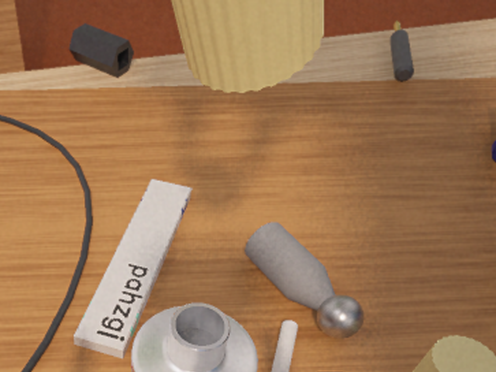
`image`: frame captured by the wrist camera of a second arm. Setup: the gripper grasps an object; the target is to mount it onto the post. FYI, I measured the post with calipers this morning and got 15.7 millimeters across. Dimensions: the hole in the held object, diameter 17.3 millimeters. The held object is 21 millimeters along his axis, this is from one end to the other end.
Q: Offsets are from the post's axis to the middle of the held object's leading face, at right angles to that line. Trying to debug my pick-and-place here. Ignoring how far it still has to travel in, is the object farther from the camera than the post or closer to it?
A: Farther
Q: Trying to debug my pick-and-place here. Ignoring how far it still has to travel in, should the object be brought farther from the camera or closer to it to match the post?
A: Closer
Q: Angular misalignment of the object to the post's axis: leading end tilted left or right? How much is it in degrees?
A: right, 15 deg
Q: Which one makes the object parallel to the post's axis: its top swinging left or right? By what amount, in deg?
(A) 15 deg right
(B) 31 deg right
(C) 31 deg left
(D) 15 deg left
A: A
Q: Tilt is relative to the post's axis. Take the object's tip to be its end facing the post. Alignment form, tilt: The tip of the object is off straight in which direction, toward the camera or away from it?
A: The tip is off straight by 15° away from the camera.
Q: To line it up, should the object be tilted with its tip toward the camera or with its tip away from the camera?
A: Tilt it 15° with its tip toward the camera.
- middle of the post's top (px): (200, 325)
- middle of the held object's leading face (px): (252, 42)
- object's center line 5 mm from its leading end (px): (249, 14)
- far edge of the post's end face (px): (204, 302)
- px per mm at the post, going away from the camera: 3.1
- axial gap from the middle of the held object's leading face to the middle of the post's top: 71 mm
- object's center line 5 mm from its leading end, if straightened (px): (258, 9)
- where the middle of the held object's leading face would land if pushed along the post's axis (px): (202, 312)
